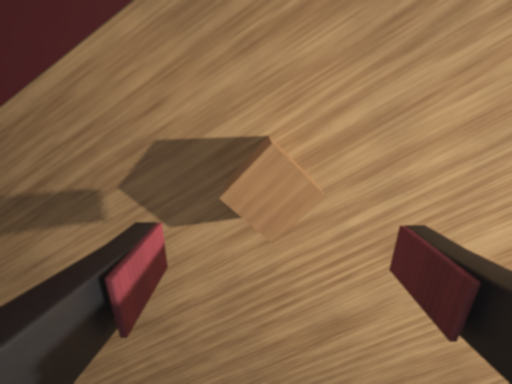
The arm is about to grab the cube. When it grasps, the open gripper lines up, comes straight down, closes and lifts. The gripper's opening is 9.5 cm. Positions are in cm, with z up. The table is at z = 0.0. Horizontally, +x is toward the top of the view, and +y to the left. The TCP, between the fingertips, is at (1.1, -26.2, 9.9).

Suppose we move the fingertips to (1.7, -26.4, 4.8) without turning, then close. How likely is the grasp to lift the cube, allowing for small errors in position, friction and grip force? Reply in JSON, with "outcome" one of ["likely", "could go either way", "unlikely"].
{"outcome": "could go either way"}
